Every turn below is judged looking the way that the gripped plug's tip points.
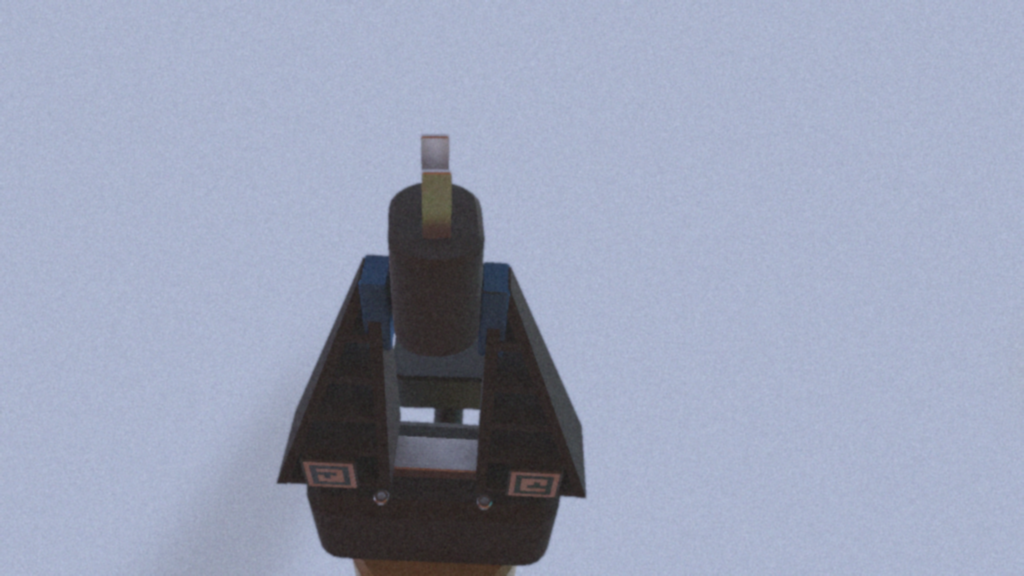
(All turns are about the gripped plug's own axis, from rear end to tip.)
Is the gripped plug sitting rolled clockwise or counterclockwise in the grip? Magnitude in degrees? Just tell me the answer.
clockwise, 6°
